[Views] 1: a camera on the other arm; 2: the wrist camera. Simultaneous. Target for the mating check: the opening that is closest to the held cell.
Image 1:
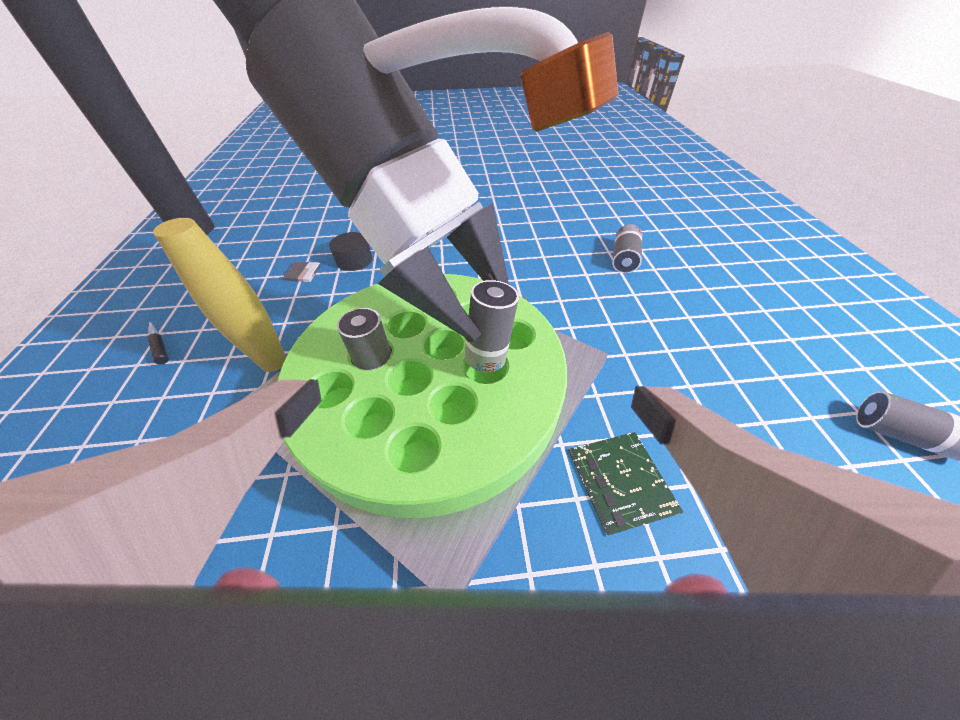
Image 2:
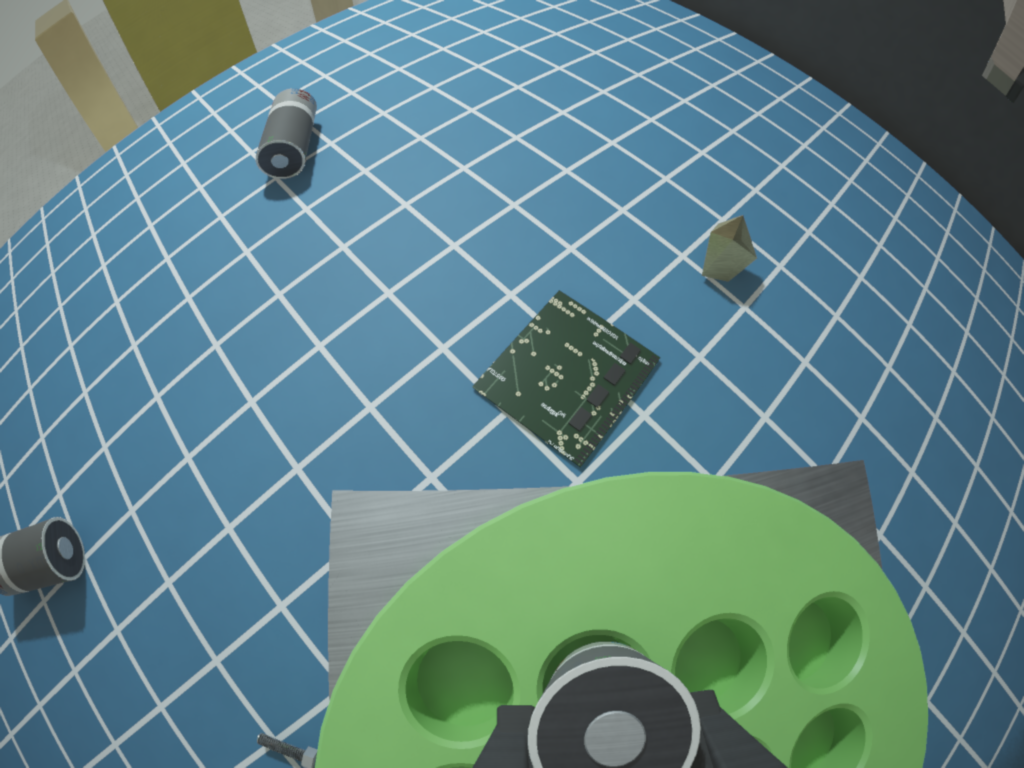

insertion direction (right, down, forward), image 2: [0.00, 0.41, 0.91]

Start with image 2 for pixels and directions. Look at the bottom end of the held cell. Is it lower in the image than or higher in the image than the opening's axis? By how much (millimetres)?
lower, 0.4 mm

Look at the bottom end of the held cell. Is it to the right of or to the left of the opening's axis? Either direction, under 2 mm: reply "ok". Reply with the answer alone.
ok
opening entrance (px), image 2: (597, 686)
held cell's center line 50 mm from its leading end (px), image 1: (493, 306)

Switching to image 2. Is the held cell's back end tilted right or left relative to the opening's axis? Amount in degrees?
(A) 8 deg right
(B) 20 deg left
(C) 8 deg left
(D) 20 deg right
C
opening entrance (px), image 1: (485, 365)
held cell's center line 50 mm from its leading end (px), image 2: (612, 726)
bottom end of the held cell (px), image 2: (603, 693)
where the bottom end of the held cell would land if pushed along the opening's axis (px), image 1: (485, 365)
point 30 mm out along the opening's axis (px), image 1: (485, 340)
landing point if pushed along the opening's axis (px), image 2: (598, 688)
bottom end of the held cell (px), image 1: (485, 357)

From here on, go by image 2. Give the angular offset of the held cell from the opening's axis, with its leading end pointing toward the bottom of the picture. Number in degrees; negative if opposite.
2
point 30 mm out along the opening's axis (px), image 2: (616, 704)
